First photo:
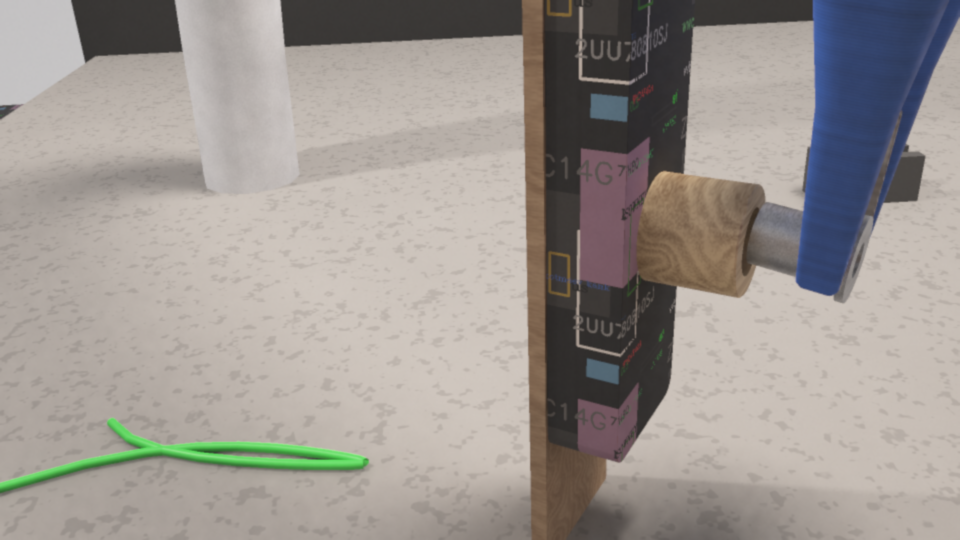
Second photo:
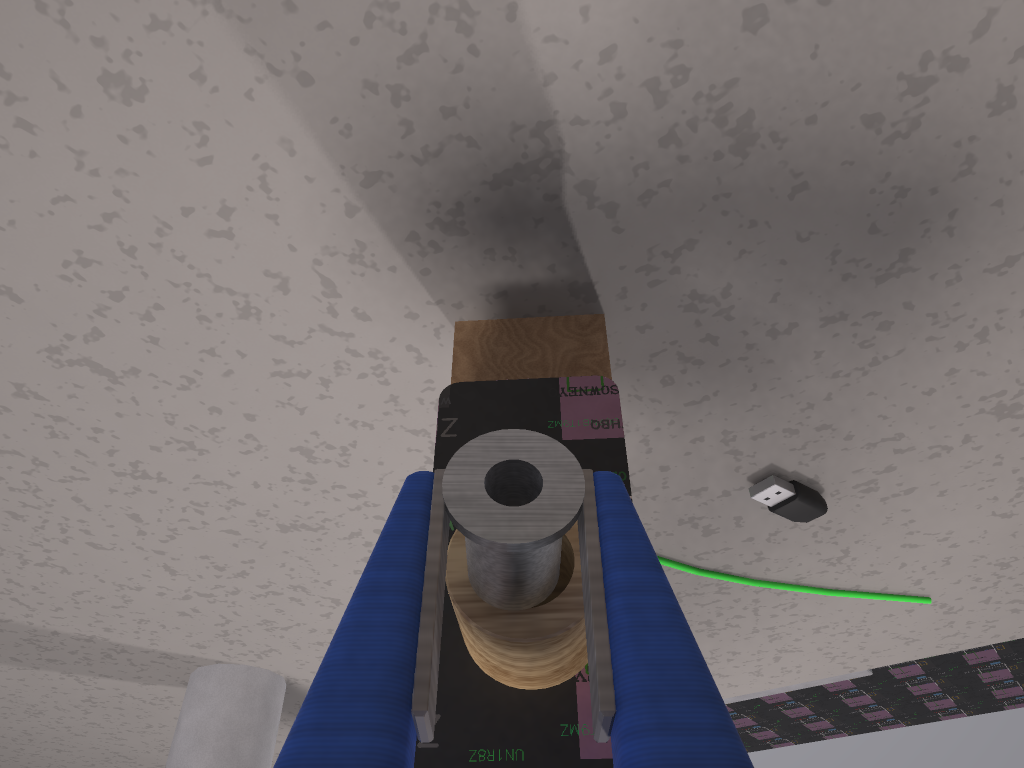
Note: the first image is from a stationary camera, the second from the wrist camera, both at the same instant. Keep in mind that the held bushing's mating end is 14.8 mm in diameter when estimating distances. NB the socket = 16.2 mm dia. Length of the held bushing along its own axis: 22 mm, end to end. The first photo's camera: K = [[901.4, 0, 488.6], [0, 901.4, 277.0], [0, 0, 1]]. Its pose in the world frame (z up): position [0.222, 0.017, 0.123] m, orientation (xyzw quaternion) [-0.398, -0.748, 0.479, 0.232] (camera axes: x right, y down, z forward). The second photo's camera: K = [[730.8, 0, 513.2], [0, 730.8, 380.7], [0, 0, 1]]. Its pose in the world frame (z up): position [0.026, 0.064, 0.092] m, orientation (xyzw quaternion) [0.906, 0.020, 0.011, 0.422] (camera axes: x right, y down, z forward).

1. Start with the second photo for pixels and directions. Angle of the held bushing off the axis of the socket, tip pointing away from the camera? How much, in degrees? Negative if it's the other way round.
-5.0
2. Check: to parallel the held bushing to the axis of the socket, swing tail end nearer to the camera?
yes
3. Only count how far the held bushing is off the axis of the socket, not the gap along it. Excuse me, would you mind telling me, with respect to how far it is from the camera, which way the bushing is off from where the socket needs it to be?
Too near the camera
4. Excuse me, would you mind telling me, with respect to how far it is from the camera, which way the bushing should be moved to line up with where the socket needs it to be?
Farther from the camera
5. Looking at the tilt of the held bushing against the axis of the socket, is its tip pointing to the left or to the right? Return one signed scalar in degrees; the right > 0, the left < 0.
-4.6
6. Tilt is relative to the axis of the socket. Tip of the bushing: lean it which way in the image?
Right
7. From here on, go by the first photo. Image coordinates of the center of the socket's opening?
(751, 241)
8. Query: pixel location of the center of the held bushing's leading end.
(758, 232)
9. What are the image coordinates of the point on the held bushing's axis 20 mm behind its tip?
(847, 257)
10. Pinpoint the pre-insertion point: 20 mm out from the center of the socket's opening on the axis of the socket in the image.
(842, 256)
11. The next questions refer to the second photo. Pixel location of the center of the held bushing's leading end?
(513, 568)
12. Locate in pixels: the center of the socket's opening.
(524, 560)
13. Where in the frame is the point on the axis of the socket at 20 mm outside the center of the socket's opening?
(516, 496)
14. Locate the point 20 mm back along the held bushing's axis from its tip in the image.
(513, 492)
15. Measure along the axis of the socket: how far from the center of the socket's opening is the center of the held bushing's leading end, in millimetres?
1.0 mm
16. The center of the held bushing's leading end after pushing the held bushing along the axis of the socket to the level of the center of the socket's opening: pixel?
(514, 571)
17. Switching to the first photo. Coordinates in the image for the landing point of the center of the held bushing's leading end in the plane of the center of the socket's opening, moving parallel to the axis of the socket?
(753, 232)
